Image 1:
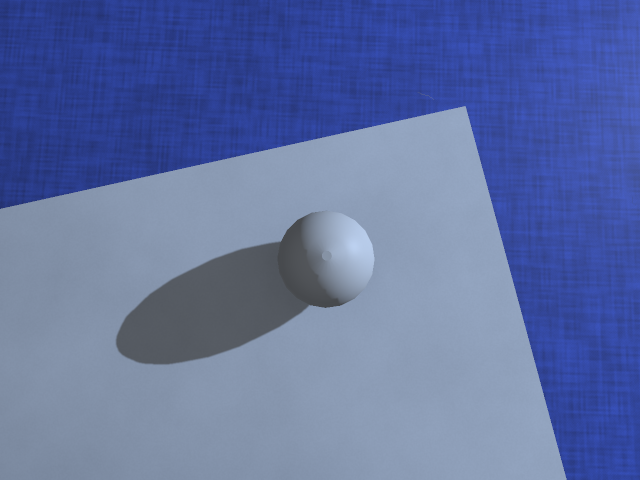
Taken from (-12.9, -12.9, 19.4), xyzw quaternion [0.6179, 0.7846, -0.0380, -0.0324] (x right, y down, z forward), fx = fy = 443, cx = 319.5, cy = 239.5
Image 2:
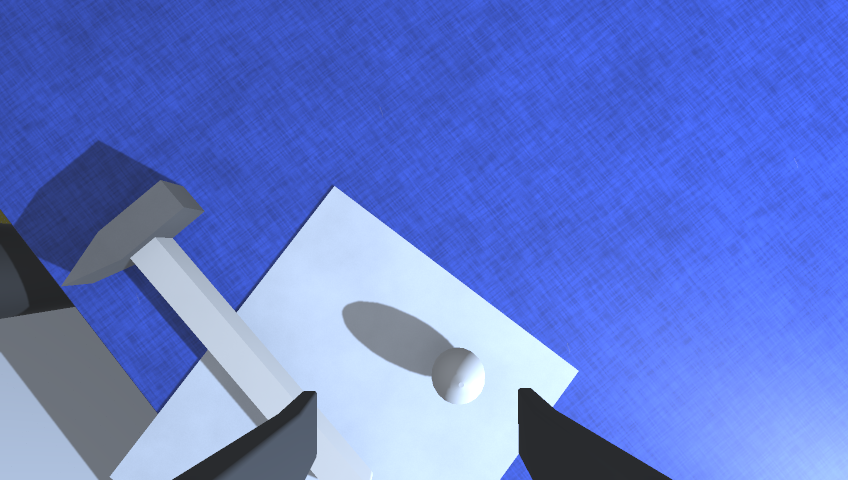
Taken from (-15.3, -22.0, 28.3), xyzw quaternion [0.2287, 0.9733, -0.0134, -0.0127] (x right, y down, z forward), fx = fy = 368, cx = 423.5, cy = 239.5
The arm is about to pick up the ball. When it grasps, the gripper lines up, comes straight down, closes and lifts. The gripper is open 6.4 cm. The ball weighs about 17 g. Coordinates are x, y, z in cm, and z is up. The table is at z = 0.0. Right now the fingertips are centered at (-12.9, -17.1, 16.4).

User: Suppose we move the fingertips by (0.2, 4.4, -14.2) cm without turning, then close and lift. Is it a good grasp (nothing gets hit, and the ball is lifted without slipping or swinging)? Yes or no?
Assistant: Yes
